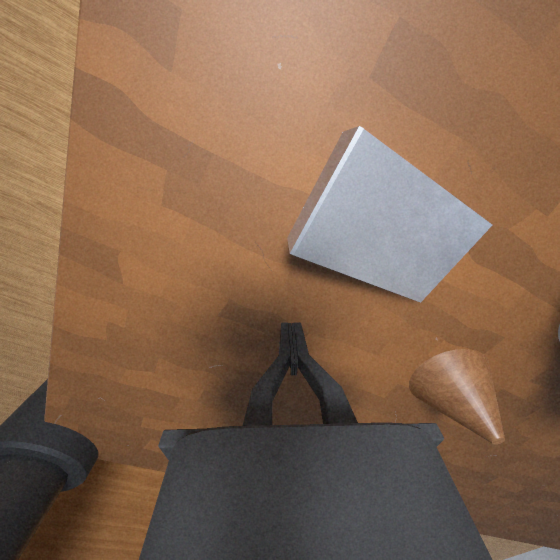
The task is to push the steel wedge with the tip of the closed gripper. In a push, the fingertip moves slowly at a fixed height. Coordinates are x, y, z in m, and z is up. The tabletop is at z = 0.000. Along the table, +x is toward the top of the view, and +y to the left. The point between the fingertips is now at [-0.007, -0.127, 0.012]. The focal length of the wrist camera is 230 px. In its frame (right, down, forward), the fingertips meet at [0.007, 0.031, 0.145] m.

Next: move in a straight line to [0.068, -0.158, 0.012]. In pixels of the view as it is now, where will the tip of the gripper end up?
[357, 205]

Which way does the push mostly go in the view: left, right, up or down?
up

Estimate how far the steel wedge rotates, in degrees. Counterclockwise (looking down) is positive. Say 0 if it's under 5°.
-27
